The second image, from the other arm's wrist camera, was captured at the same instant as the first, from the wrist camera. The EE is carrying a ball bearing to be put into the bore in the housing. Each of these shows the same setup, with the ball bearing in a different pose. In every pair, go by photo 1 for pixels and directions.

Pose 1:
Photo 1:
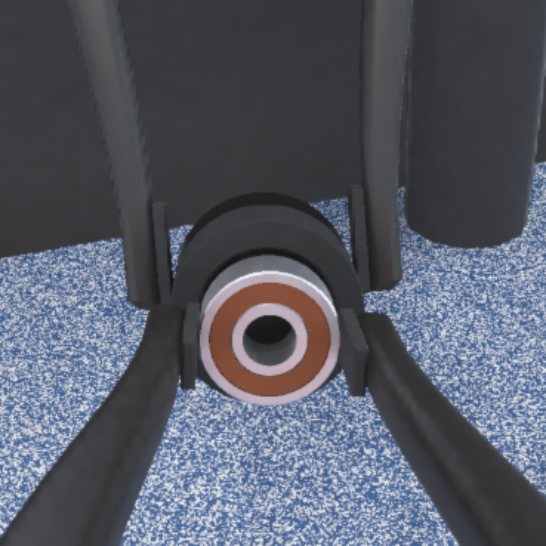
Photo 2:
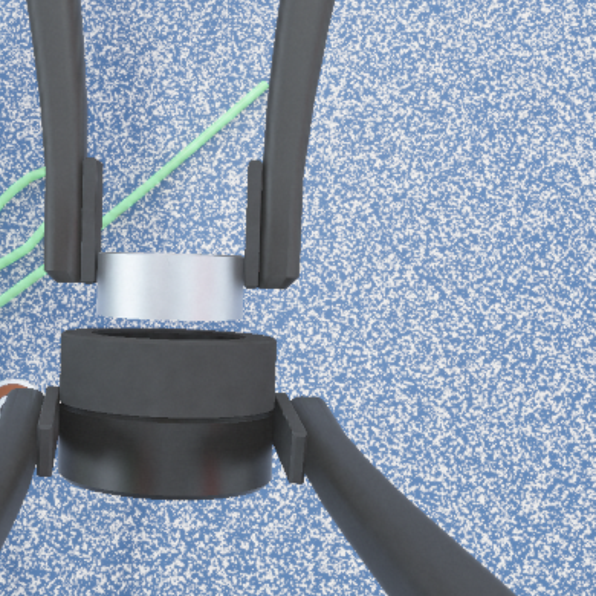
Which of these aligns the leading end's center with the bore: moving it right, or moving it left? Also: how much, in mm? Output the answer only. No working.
0 mm

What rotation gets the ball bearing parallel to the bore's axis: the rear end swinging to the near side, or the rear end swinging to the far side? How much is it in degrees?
far side, 0.3°

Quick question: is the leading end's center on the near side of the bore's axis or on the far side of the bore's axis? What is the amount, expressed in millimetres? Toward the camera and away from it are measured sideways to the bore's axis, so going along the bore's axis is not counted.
0 mm

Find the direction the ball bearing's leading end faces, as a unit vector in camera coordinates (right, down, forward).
[0.03, -0.27, 0.96]

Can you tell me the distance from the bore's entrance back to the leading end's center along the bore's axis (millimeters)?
3 mm

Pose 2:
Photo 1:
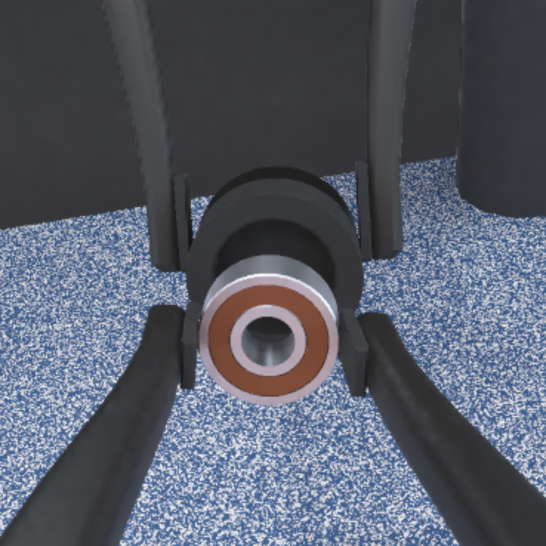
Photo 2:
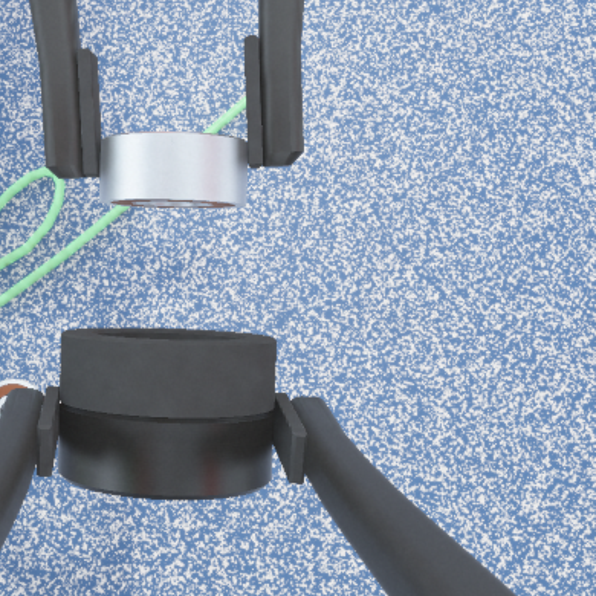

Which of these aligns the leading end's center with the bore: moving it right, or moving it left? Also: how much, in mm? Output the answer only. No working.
0 mm

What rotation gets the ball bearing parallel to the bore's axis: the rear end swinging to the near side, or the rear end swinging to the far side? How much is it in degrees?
0.0°

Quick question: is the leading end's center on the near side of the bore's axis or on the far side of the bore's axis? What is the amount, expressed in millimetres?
0 mm

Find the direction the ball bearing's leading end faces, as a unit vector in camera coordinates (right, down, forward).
[0.10, -0.31, 0.94]

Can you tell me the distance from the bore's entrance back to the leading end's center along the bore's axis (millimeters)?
22 mm

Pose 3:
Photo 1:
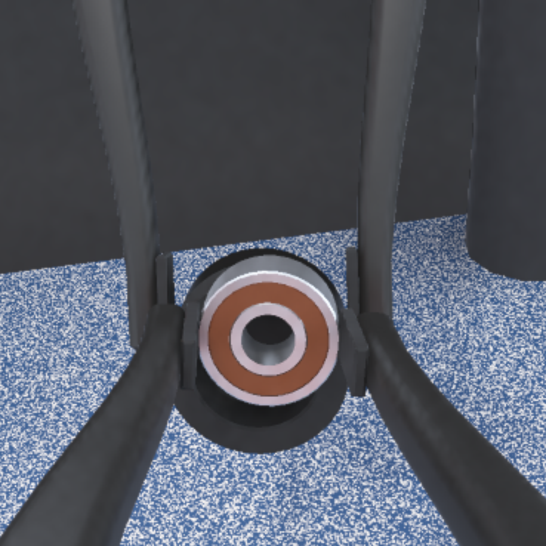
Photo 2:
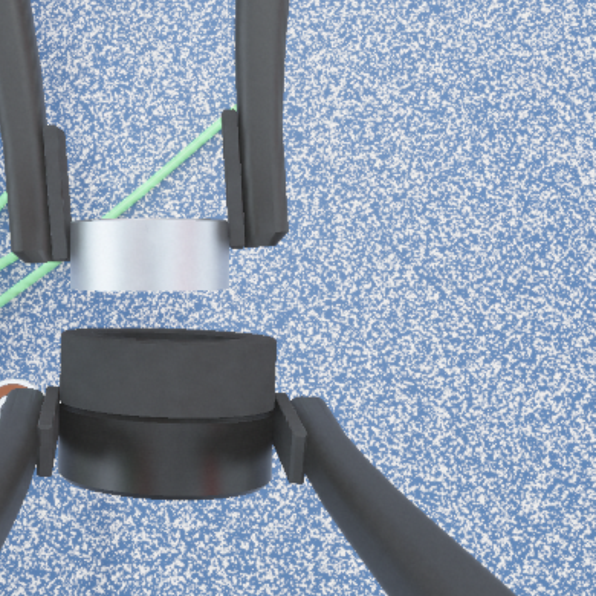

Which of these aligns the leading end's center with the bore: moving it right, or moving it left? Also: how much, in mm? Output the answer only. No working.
left, 1 mm

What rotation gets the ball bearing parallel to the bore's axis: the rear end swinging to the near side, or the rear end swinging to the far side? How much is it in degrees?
far side, 1.0°

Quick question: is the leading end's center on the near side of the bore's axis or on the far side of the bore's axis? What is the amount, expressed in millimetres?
near side, 13 mm

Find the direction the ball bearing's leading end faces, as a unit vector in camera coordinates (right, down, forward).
[0.10, -0.26, 0.96]

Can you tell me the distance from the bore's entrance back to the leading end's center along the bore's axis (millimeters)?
8 mm

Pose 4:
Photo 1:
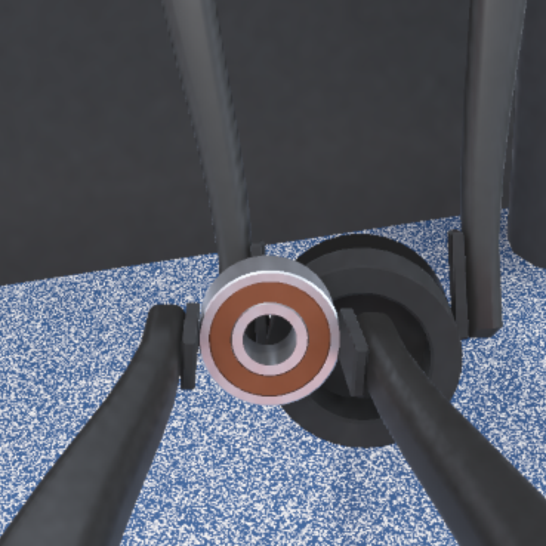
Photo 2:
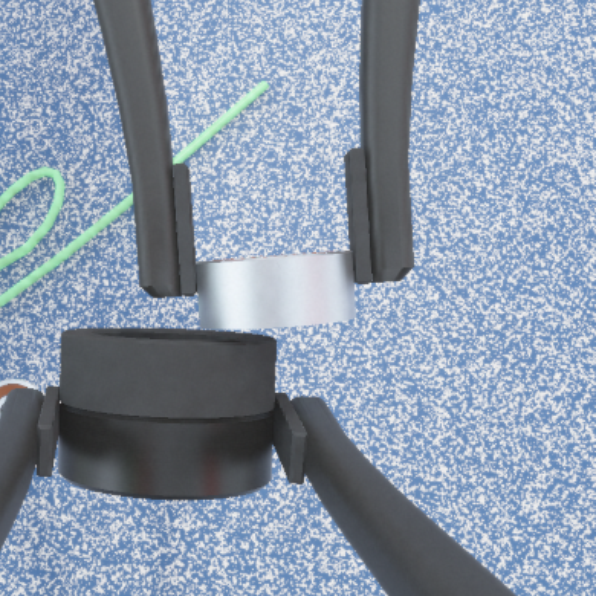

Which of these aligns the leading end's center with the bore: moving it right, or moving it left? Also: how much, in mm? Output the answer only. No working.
right, 17 mm

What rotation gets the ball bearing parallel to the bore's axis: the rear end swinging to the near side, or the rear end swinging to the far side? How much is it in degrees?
far side, 1.2°

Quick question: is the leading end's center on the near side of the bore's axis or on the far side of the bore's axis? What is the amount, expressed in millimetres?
near side, 8 mm

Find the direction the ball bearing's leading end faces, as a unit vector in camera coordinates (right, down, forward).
[0.03, -0.25, 0.97]

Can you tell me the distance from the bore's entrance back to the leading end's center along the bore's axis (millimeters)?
3 mm
